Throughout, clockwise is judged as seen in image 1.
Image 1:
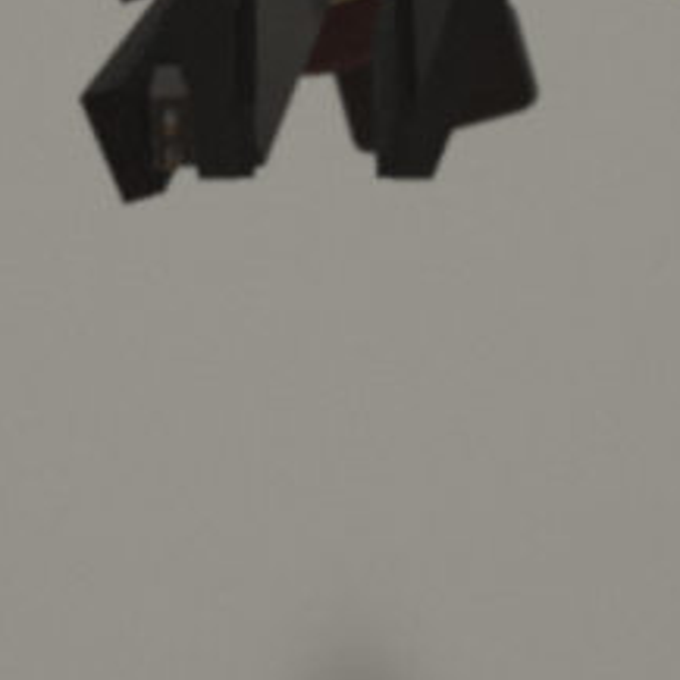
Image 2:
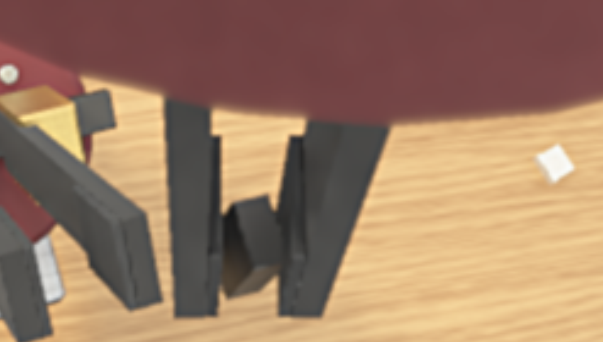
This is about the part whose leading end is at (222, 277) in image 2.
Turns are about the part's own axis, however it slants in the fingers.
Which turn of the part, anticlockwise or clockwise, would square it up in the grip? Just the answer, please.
Anticlockwise
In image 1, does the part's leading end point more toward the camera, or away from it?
Toward
